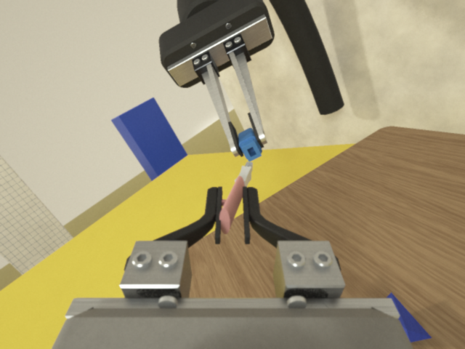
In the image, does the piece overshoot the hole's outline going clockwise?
Yes.

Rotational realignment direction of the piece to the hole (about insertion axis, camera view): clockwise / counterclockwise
counterclockwise

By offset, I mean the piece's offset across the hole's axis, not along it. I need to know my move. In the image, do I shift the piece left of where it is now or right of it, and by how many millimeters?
Right of it, 2.8 mm

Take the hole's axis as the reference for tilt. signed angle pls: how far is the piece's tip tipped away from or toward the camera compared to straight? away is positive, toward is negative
-5°

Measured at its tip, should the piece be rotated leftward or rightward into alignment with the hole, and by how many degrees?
Leftward, 16°

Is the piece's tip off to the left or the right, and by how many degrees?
The right, 16°

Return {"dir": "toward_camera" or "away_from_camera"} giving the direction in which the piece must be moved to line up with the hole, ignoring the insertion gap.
{"dir": "toward_camera"}
